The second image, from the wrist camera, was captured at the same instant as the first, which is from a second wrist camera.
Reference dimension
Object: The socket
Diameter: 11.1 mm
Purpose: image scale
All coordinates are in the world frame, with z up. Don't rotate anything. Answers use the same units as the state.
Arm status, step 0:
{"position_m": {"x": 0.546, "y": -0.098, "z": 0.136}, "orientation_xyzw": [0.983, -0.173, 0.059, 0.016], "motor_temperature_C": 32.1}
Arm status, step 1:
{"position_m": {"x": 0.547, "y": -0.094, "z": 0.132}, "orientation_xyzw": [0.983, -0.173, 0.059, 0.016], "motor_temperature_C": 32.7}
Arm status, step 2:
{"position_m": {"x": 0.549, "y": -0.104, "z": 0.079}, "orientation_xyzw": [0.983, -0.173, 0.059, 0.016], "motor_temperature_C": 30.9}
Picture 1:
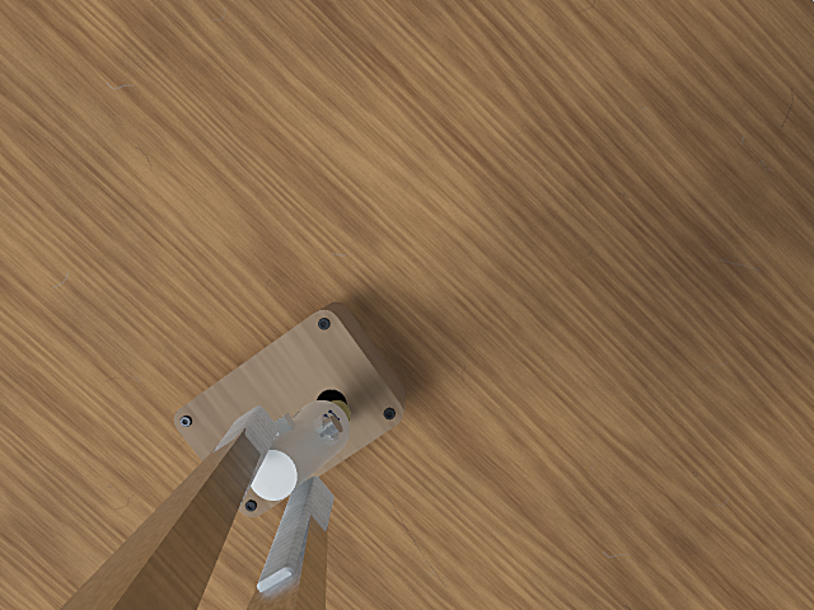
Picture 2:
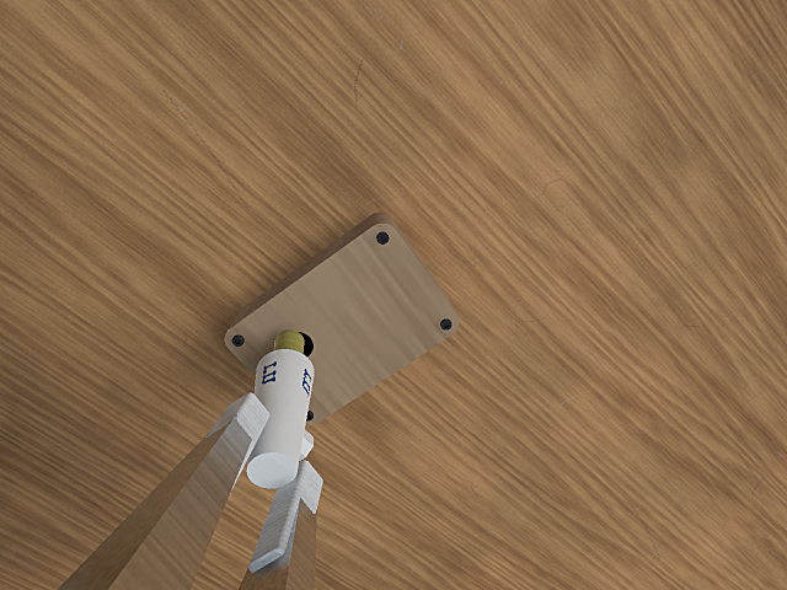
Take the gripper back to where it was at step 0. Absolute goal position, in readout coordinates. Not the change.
{"x": 0.546, "y": -0.098, "z": 0.136}
